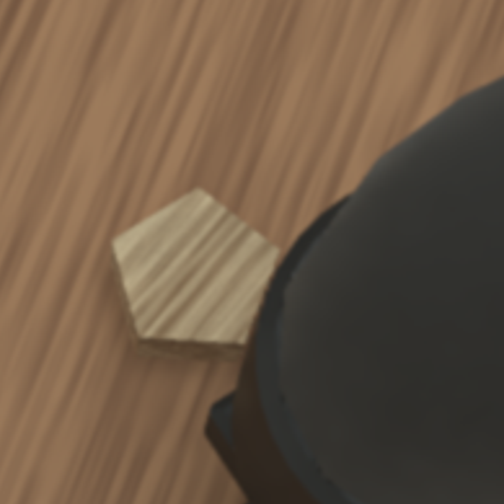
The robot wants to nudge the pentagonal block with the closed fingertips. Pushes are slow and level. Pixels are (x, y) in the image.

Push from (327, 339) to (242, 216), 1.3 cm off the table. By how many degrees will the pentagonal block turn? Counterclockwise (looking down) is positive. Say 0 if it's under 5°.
40
